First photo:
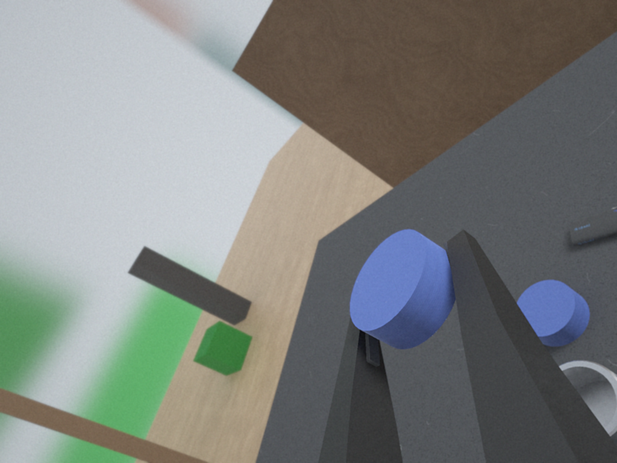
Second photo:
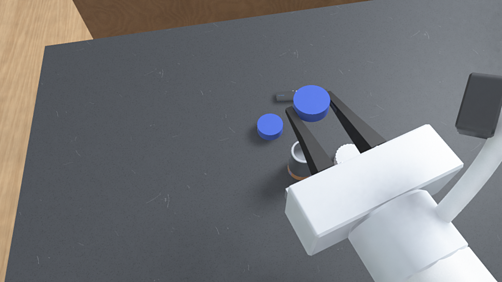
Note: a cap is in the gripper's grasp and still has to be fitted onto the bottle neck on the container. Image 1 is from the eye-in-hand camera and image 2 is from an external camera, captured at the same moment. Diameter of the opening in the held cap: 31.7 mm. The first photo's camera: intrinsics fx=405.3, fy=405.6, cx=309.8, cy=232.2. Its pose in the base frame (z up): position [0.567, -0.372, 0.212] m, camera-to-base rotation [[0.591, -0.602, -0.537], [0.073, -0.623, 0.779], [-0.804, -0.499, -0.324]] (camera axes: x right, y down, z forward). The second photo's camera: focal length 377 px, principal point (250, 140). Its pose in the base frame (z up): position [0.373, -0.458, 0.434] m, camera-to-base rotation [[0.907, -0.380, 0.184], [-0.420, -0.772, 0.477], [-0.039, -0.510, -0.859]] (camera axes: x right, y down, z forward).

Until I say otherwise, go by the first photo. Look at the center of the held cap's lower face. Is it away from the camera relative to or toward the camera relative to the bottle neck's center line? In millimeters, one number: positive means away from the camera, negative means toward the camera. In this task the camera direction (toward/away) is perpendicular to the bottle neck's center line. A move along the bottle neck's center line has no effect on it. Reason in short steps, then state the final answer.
The first photo: leading end at (417, 297), bottle neck at (578, 399)
The second photo: leading end at (310, 107), bottle neck at (304, 150)
Let g be the gap along the axis, d the offset away from the first photo's camera, and s the offset downward in the first photo
s ≈ -0.2 mm
In the first photo it looks 47.4 mm out along the axis: 0.55 g + 0.84 d = 47.4
In the second photo it looks -0.9 mm across the axis (right is positive): -0.95 d - 0.31 s = -0.9
Solving: g = 84.6 mm, d = 1.0 mm
So: 1.0
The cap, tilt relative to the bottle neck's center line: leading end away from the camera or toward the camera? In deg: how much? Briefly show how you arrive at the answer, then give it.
If it were straight, the cap would be seen about 54° from end-on
It's seen about 56° from end-on
Its rear end leans 56 - 54 = 2° away from the camera, so its leading end points toward the camera
So: Toward, 2°
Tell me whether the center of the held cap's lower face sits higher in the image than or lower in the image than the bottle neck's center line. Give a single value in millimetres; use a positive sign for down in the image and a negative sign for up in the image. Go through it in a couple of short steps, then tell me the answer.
Leading end at (417, 297), bottle neck at (578, 399)
Gap along the axis ≈ 85.1 mm
Pushed straight on, it lands at (576, 397)
Its miss has a component of 0.6 px up in the image
Scale that way ≈ 2.62 px/mm
Offset = 0.6 / 2.62 = 0.2 mm
So: -0.2
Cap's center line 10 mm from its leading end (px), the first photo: (393, 283)
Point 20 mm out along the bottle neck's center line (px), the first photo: (546, 379)
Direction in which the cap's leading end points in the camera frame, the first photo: [0.82, 0.49, 0.29]
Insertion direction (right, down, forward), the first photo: [0.80, 0.50, 0.32]
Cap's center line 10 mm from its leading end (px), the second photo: (311, 101)
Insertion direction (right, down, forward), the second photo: [0.04, 0.51, 0.86]
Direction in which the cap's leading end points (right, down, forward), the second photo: [0.08, 0.51, 0.85]
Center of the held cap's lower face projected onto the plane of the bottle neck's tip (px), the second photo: (303, 150)
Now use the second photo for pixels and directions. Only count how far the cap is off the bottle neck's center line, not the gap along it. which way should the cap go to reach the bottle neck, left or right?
right
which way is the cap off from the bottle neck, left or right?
left
